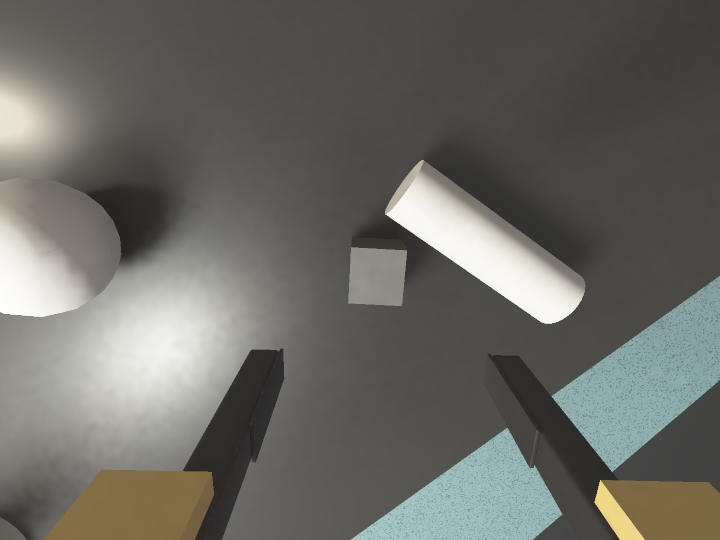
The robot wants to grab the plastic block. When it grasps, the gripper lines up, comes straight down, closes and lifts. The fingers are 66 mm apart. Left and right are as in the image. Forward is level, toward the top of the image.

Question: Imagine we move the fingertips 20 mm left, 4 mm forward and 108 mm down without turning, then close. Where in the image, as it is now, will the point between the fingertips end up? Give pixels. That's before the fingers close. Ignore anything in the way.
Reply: [340, 266]

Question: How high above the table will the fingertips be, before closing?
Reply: 15 mm

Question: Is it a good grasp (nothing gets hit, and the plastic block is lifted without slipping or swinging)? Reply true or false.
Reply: false
